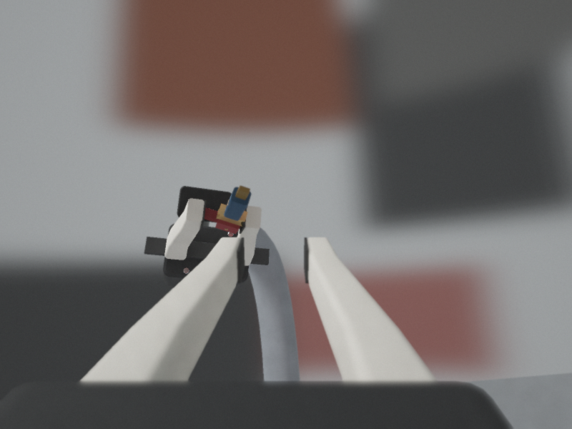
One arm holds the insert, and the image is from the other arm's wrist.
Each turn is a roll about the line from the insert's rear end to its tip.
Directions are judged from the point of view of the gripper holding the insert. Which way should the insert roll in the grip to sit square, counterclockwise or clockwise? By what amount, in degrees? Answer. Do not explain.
11° clockwise
